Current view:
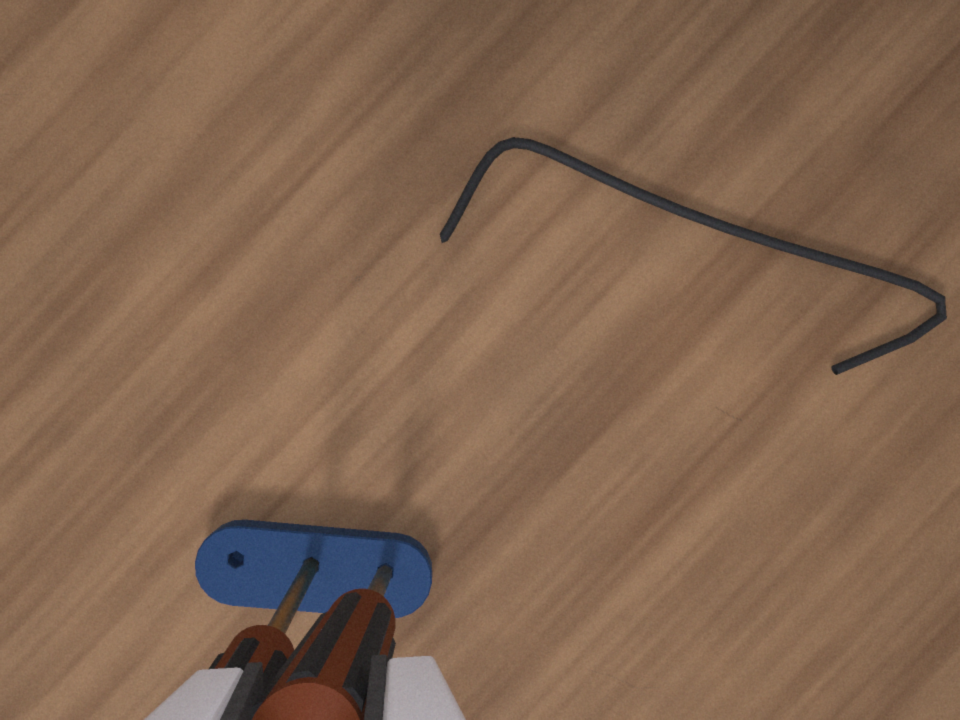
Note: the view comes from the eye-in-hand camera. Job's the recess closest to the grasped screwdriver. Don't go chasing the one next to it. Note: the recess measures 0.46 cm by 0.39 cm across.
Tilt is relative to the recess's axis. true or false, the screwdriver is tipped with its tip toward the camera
false
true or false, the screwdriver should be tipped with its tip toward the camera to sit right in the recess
true
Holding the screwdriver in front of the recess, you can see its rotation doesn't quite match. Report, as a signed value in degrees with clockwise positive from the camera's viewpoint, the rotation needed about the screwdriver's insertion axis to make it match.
+7 degrees
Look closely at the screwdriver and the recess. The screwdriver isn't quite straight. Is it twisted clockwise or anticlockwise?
anticlockwise
